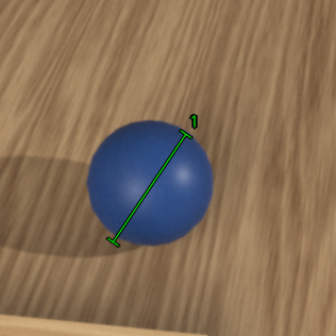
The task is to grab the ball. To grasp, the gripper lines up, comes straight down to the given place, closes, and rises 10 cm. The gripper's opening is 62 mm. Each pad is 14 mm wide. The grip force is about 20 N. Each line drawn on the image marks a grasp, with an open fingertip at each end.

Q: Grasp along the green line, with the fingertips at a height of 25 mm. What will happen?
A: It's held firmly, and lifts cleanly.
